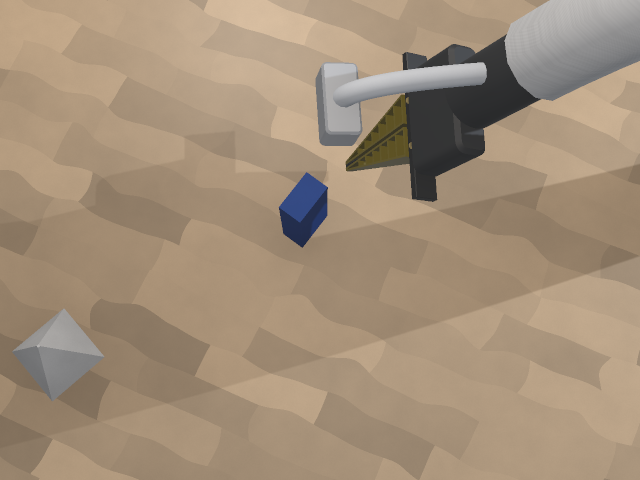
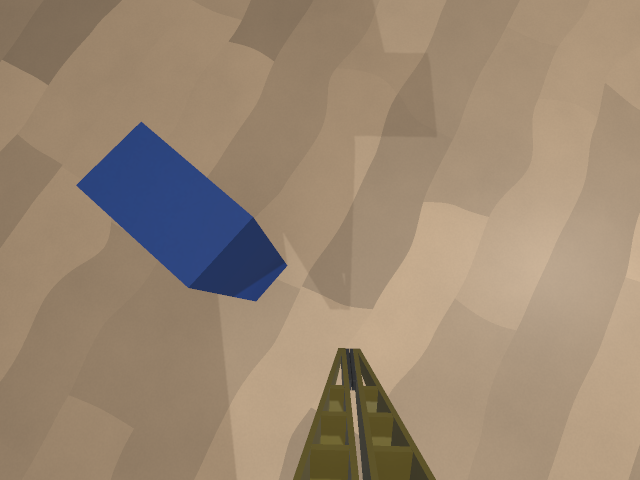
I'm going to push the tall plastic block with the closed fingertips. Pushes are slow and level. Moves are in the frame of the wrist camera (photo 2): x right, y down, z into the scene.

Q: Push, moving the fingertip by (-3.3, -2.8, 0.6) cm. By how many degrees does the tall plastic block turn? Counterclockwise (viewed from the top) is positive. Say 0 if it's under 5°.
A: 0
